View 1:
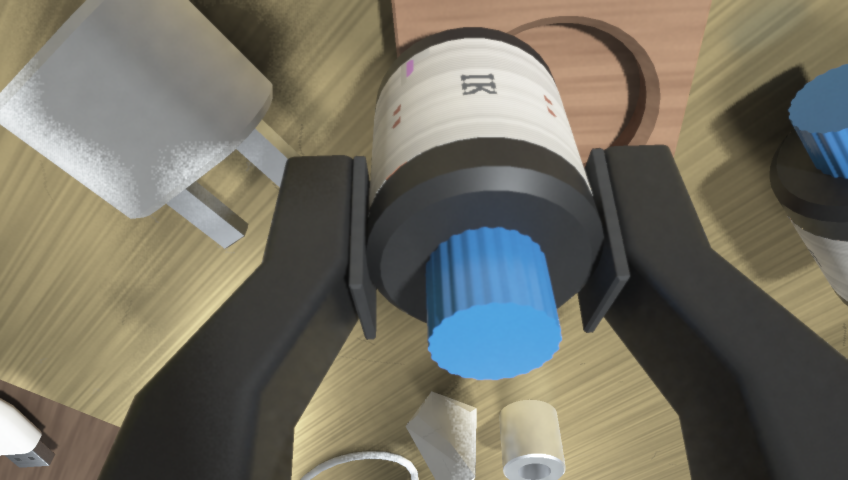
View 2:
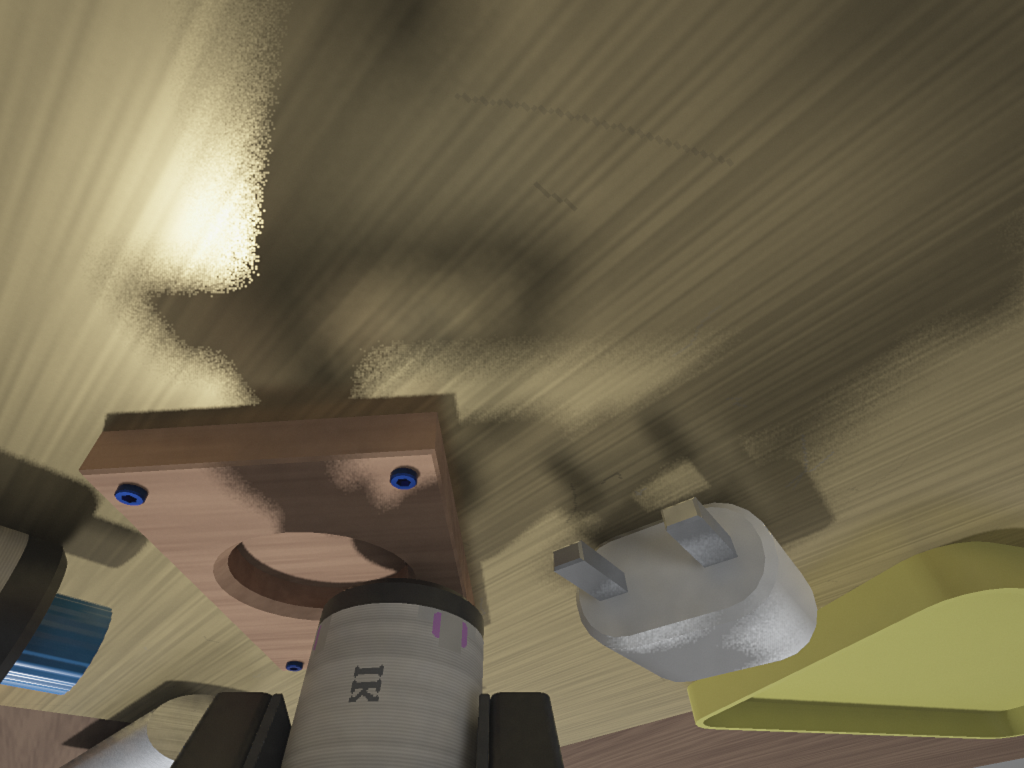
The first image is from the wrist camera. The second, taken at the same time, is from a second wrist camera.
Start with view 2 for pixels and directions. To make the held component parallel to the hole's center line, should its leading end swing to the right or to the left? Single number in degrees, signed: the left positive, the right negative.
3

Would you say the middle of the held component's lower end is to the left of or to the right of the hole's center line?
right

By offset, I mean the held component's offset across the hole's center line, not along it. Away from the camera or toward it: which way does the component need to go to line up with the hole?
toward

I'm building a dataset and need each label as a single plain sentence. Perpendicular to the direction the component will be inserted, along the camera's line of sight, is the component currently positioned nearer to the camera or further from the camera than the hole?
It is positioned further from the camera.

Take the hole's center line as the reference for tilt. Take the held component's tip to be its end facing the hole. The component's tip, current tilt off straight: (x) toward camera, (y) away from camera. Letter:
y
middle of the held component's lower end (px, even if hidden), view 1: (465,106)
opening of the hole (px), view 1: (553,118)
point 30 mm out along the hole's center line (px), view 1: (580,217)
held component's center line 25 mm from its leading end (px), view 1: (476,199)
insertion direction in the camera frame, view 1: [0.02, -0.66, 0.75]
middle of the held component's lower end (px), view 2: (405,613)
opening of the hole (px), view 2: (318,582)
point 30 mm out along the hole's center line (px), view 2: (282,760)
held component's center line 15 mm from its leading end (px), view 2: (393,693)
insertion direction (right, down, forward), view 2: [-0.04, -0.71, 0.70]
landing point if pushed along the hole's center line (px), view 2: (407,590)
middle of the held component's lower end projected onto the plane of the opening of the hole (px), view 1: (464,93)

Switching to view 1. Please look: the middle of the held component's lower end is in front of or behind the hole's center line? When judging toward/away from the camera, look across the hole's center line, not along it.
in front

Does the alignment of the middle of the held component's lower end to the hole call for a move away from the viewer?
yes
